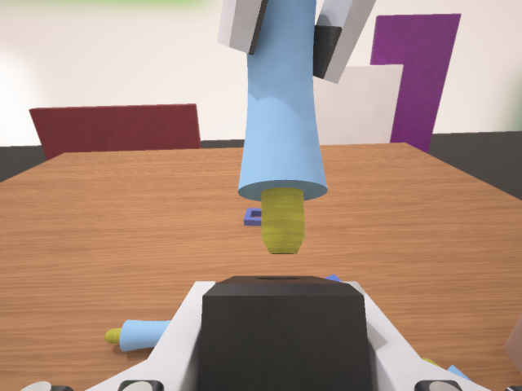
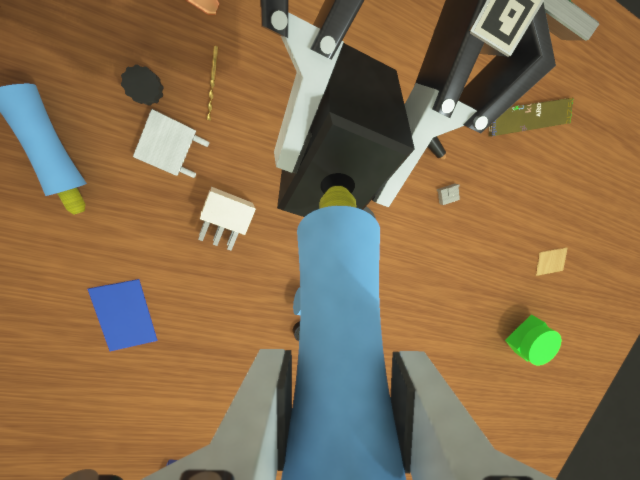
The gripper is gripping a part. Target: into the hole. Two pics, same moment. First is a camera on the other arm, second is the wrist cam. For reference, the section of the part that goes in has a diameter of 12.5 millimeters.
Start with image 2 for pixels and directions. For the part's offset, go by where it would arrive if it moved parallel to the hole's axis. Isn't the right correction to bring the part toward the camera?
No
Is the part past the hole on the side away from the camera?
No
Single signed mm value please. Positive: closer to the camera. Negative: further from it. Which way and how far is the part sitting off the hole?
2.9
